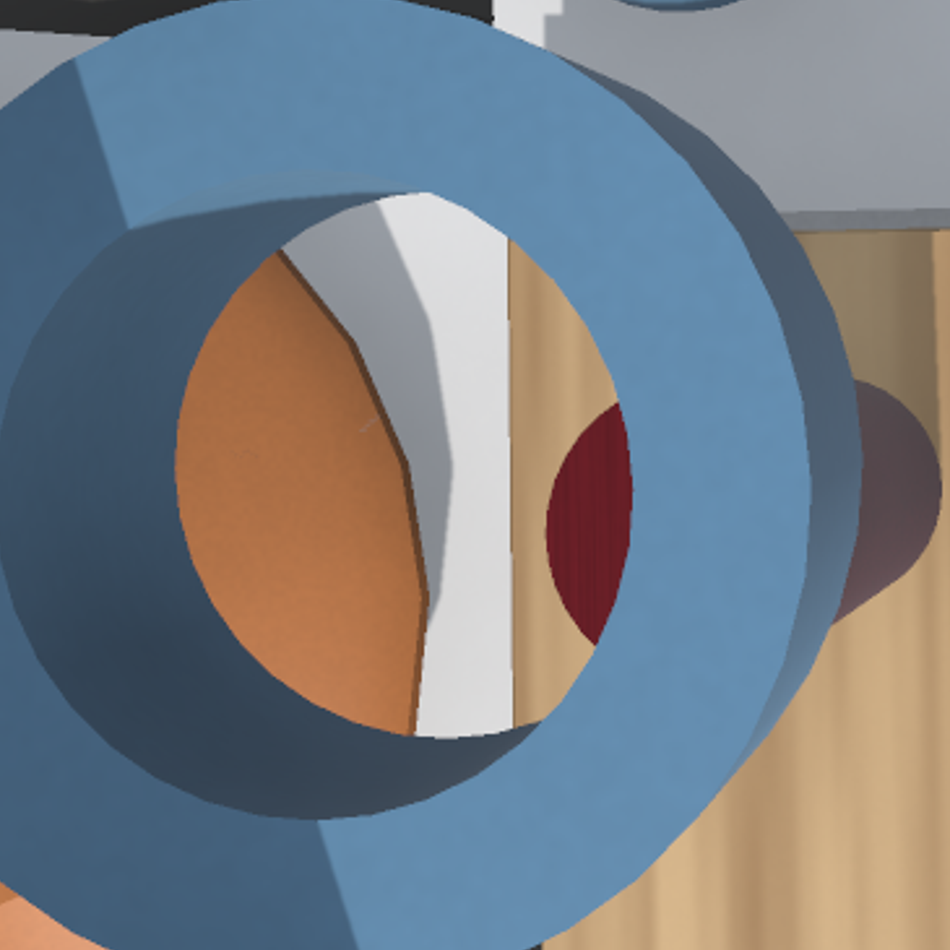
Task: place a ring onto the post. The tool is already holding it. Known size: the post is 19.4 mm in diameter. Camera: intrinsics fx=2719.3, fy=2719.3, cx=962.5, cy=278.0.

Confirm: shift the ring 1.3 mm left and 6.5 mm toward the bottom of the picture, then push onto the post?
Yes. It's already straight, so go ahead.
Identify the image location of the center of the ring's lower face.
(442, 464)
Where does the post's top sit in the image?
(696, 532)
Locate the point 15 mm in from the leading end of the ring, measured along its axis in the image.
(333, 489)
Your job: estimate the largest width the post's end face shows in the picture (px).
308 px
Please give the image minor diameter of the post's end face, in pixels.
301 px
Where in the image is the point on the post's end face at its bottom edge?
(696, 686)
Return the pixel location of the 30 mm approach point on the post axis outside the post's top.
(590, 567)
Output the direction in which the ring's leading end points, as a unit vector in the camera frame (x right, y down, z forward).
[0.06, 0.01, 1.00]
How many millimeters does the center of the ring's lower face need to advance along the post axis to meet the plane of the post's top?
Can't tell exactly when looking along the axis: about 48 to 66 mm. A side view would help.
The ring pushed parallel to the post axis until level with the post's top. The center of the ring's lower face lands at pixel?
(716, 429)
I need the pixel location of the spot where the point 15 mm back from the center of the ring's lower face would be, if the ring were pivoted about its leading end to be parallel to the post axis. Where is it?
(323, 479)
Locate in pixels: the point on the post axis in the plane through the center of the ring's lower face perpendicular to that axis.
(411, 626)
